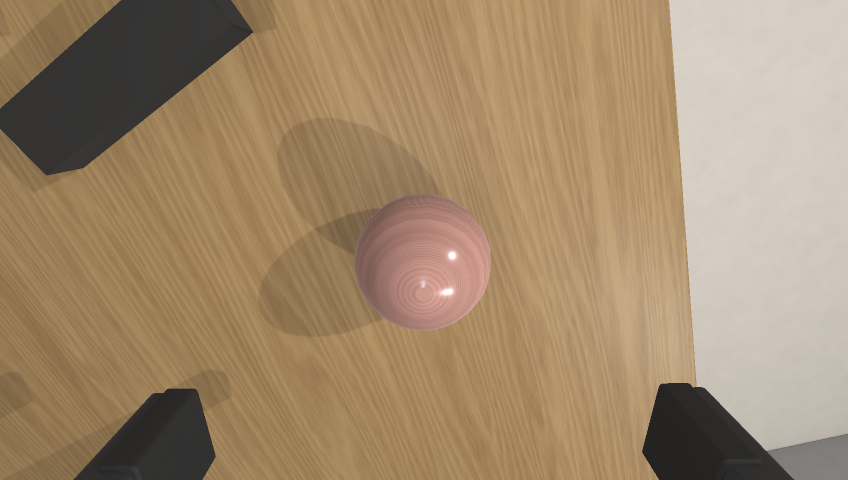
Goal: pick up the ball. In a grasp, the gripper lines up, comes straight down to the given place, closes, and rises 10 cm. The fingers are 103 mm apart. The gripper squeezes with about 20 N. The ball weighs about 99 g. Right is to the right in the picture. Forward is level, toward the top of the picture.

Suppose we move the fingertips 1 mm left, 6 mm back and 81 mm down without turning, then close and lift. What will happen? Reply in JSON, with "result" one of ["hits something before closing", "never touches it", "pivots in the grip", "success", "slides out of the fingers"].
{"result": "slides out of the fingers"}

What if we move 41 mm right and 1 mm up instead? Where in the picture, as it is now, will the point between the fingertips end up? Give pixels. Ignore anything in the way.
[603, 422]

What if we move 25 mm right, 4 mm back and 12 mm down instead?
[521, 397]

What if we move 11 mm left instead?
[381, 421]
